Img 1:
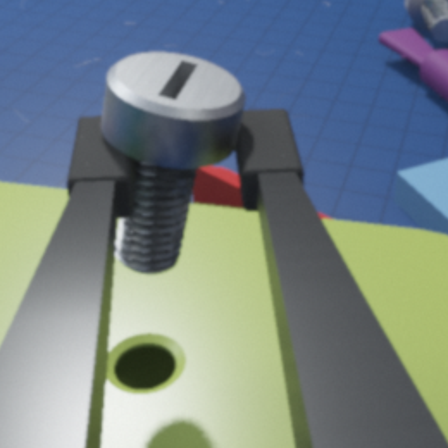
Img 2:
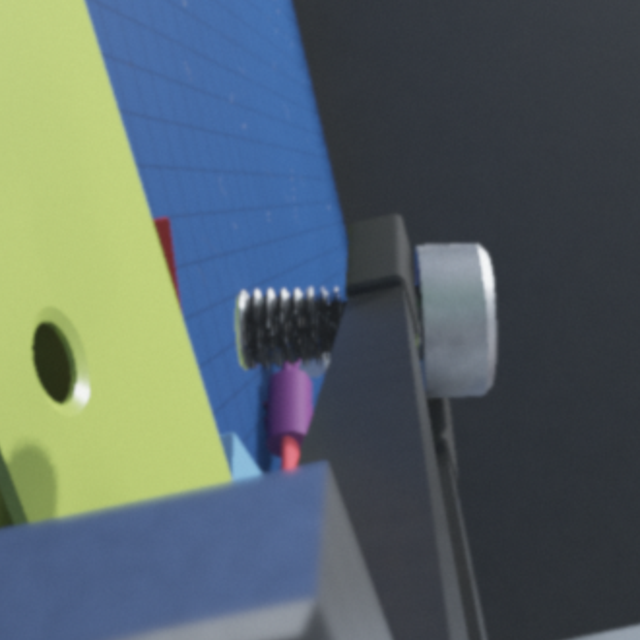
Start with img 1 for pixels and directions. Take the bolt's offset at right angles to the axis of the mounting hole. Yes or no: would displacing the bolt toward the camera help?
Yes
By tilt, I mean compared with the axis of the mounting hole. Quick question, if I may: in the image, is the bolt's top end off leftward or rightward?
It is off 12° rightward.
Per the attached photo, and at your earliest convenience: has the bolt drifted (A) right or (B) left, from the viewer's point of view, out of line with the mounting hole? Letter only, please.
A
